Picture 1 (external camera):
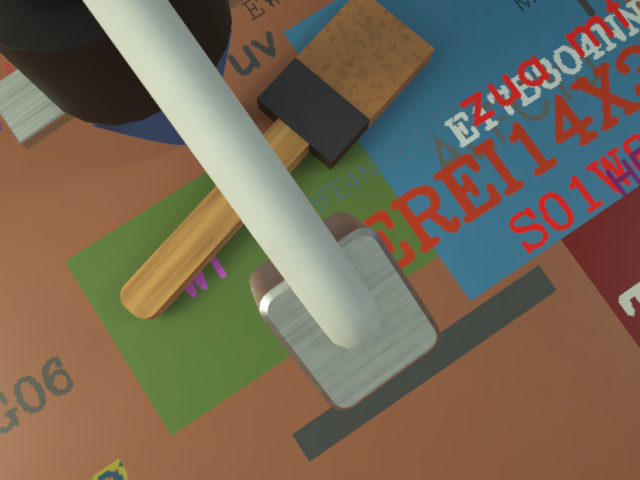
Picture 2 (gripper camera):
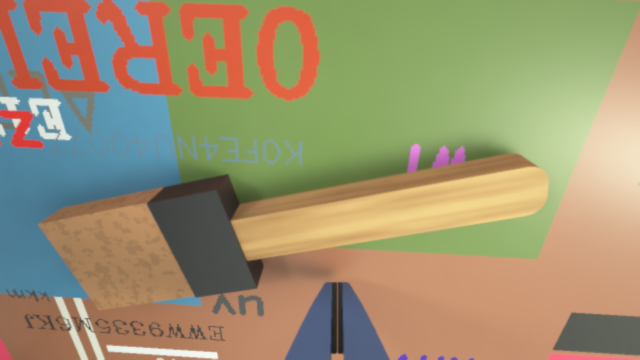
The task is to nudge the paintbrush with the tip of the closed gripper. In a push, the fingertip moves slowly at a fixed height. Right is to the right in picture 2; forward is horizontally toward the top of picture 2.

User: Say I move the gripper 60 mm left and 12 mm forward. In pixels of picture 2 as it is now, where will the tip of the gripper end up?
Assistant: (189, 257)

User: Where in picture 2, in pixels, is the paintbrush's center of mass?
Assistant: (243, 232)

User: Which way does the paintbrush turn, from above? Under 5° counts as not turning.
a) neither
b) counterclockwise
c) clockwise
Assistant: c

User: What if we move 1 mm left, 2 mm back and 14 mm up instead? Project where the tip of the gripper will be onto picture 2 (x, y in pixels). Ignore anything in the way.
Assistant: (335, 313)

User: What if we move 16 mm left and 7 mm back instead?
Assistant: (300, 296)

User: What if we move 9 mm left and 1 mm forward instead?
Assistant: (315, 282)

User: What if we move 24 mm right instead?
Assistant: (395, 286)
